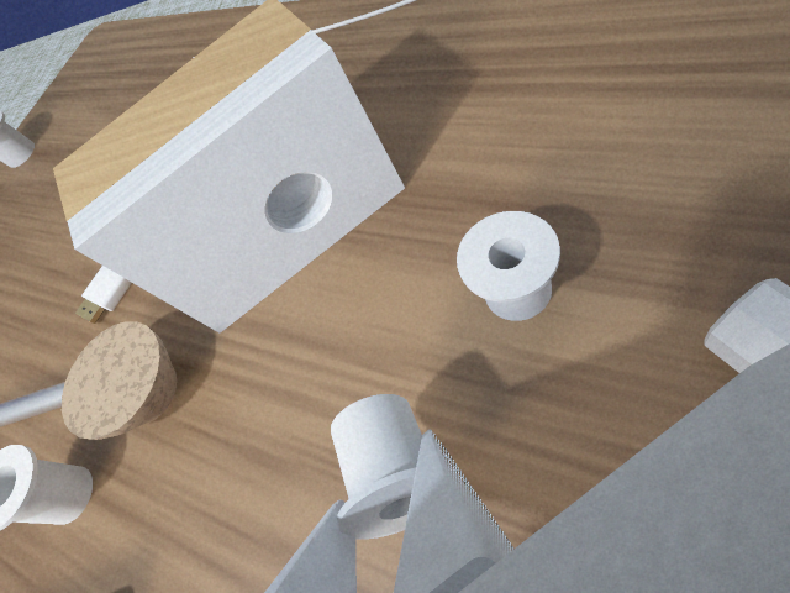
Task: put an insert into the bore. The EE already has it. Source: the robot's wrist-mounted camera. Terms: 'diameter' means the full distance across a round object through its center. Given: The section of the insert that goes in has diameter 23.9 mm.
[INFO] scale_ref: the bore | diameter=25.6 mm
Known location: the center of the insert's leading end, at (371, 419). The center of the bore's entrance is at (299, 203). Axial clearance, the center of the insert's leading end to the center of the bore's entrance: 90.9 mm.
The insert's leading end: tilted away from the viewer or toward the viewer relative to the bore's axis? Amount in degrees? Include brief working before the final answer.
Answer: Leading end at (371, 419)
20 mm back along its center line: (392, 483)
If it were straight, that would be at (407, 479)
The difference has a component of 3.2 px toward the viewer
At about 1.13 px/mm, that's 3.2 / 1.13 = 2.8 mm
Its tail end leans asin(2.8 / 20) = 8° that way, so its leading end points away from the viewer
Final answer: away, 8°

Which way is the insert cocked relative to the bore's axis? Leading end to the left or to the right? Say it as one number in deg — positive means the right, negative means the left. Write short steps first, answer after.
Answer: Leading end at (371, 419)
20 mm back along its center line: (392, 483)
If it were straight, that would be at (407, 479)
The difference has a component of 13.9 px to the left
At about 3.84 px/mm, that's 13.9 / 3.84 = 3.6 mm
Its tail end leans asin(3.6 / 20) = 10° that way, so its leading end points to the right
Final answer: +10

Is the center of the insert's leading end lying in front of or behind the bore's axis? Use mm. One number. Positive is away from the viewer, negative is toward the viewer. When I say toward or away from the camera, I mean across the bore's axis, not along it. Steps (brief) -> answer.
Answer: Leading end at (371, 419), bore at (299, 203)
Gap along the axis ≈ 90.9 mm
Pushed straight in, it lands at (257, 233)
Its miss has a component of 2.9 px away from the viewer
Scale that way ≈ 1.96 px/mm
Offset = 2.9 / 1.96 = 1.5 mm
Final answer: +1.5

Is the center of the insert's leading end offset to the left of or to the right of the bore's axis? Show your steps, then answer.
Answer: Leading end at (371, 419), bore at (299, 203)
Gap along the axis ≈ 90.9 mm
Pushed straight in, it lands at (257, 233)
Its miss has a component of 51.7 px to the left
Scale that way ≈ 2.58 px/mm
Offset = 51.7 / 2.58 = 20.0 mm
Final answer: left

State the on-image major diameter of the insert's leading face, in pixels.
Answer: 83 px

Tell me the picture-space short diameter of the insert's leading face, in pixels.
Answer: 42 px

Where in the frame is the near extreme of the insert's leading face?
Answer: (357, 401)

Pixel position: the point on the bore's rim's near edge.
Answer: (286, 181)

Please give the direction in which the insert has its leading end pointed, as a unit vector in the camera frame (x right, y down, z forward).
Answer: [-0.32, -0.67, 0.67]

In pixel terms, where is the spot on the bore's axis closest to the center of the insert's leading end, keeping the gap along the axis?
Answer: (426, 378)
